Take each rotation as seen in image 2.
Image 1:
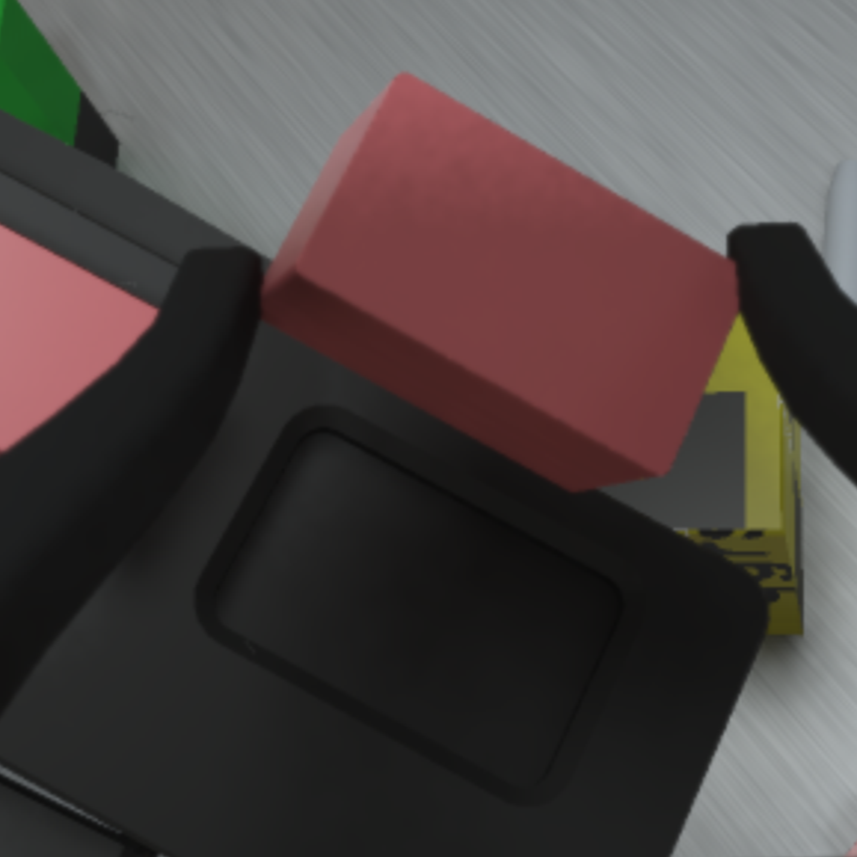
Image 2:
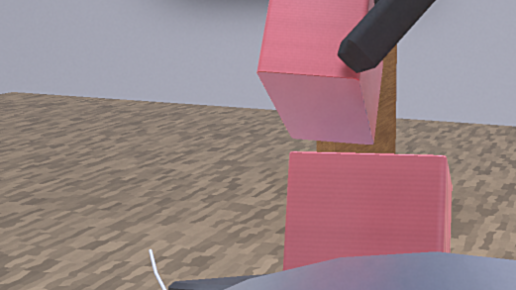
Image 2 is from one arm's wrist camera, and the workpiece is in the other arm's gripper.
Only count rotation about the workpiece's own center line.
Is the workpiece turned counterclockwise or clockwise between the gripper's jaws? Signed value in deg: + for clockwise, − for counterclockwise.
-29
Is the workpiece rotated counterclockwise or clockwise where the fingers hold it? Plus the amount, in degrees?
counterclockwise, 29 degrees
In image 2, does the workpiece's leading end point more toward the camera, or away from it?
toward
